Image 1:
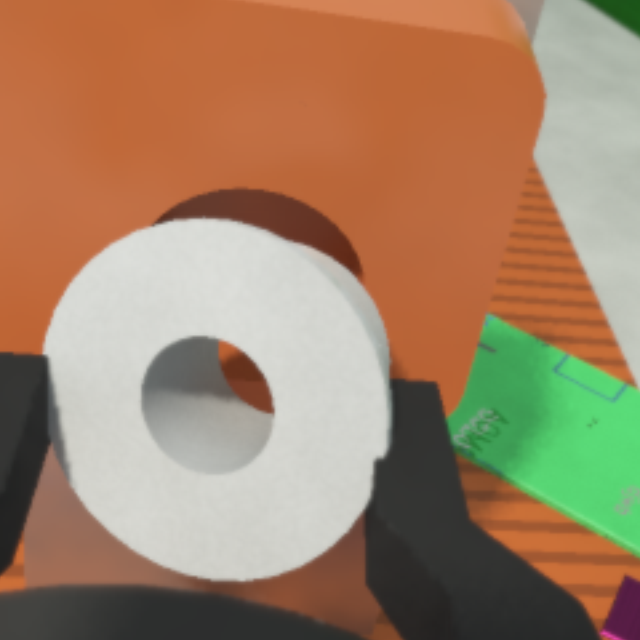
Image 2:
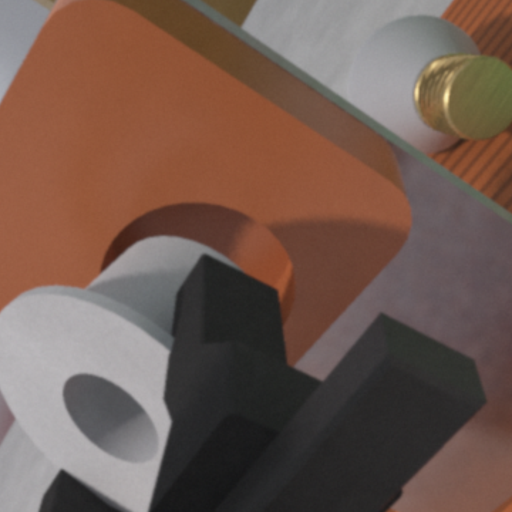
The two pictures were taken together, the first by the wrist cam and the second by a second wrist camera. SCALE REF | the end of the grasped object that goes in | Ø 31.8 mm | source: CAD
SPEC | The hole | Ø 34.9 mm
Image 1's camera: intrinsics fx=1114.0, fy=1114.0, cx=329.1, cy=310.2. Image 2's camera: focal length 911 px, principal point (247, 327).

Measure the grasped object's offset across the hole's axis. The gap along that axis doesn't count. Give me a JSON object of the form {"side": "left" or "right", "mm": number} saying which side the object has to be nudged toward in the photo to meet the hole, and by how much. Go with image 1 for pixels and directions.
{"side": "left", "mm": 4.9}
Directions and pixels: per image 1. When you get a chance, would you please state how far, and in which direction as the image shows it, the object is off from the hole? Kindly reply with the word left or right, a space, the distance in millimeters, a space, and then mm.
right 4.9 mm
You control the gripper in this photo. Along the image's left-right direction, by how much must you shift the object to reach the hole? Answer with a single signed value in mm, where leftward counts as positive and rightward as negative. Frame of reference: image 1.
+4.9 mm
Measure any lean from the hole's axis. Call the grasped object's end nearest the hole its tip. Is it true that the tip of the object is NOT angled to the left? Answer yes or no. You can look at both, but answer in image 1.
yes
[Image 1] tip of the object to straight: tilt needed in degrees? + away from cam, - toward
-22°
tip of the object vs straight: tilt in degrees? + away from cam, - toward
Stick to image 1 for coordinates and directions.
+22°
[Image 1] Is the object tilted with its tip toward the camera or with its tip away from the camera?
It's tilted 22° with its tip away from the camera.
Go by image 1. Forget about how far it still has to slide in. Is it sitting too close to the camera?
Yes
